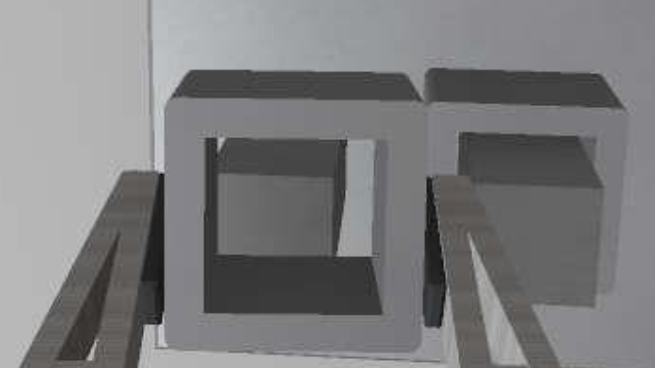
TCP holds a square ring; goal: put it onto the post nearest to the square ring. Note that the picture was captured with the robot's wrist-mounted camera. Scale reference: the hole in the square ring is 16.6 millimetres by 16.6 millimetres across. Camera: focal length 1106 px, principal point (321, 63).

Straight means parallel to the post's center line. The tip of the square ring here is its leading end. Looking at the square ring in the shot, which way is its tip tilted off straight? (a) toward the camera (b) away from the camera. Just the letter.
b
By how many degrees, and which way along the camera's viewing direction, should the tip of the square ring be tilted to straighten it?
7° toward the camera
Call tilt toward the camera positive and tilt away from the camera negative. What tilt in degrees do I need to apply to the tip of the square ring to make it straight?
+7°
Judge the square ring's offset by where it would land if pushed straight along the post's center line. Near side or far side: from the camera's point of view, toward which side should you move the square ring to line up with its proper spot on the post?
Far side
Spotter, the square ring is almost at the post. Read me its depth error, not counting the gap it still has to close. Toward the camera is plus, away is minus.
+8 mm
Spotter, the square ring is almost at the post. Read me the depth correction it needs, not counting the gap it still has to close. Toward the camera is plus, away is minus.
-8 mm
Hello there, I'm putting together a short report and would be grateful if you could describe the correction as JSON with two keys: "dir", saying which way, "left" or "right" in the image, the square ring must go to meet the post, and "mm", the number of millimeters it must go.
{"dir": "left", "mm": 1}
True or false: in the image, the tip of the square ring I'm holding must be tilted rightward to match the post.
True
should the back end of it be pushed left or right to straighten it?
left
